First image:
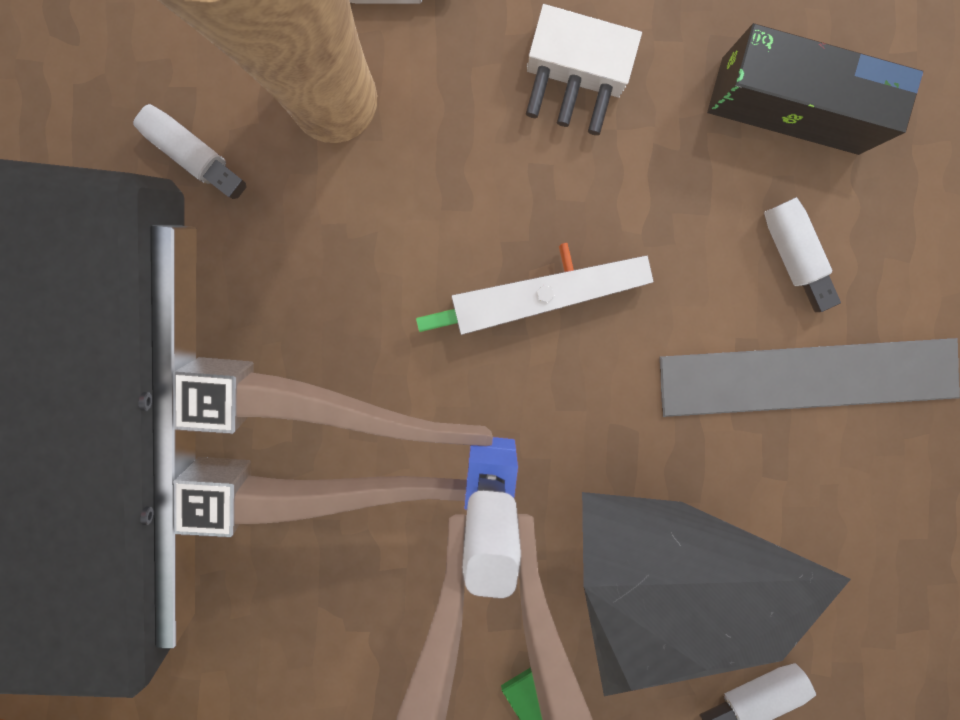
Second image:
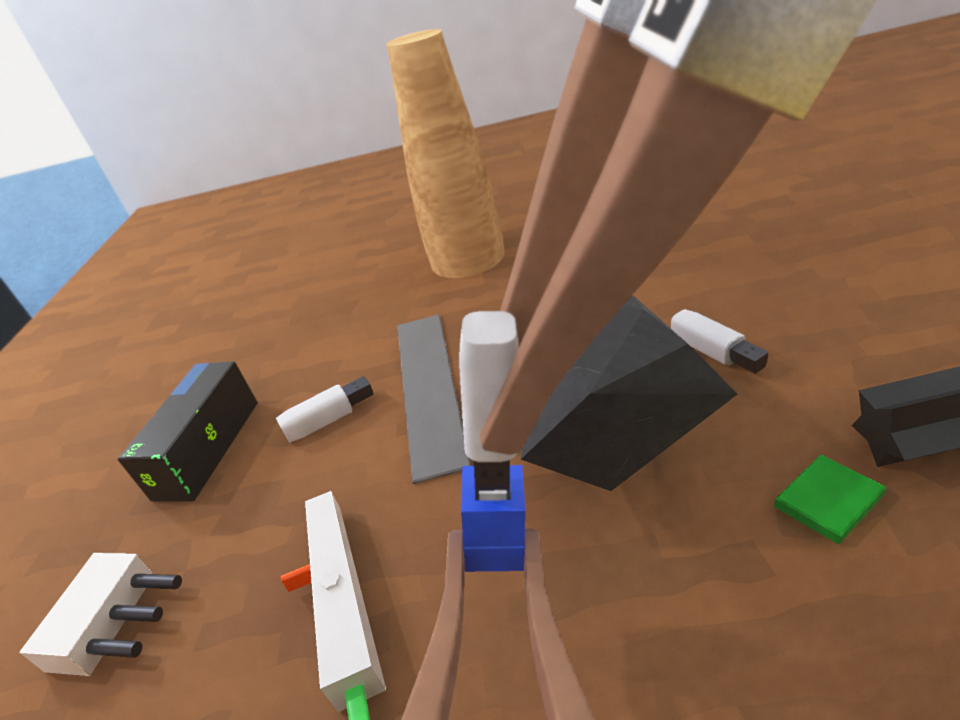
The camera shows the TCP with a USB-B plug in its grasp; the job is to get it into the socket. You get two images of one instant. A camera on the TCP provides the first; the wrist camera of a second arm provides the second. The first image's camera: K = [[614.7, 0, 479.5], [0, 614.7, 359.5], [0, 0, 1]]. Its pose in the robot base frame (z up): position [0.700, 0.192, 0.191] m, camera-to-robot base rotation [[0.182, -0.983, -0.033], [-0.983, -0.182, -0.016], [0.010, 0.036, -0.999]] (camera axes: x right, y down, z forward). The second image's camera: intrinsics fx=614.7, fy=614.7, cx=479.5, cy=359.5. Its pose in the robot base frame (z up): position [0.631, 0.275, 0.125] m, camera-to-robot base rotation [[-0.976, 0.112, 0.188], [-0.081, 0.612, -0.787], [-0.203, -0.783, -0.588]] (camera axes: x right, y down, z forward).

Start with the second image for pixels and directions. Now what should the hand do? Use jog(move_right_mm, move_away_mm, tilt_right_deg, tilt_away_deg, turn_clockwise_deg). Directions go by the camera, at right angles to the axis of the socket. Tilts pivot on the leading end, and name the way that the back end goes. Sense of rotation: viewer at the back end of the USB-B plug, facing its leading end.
jog(0.1, 0.0, 0, 0, 0)
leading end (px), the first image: (490, 492)
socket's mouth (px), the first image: (490, 488)
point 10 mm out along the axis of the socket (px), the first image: (491, 503)
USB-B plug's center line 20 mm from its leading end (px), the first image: (491, 525)
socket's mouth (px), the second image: (492, 487)
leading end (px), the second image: (492, 479)
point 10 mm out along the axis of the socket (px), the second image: (492, 457)
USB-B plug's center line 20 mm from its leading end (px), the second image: (490, 415)
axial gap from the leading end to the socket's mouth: 2.9 mm
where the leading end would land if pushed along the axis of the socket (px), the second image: (492, 487)
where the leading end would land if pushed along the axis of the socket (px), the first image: (490, 487)
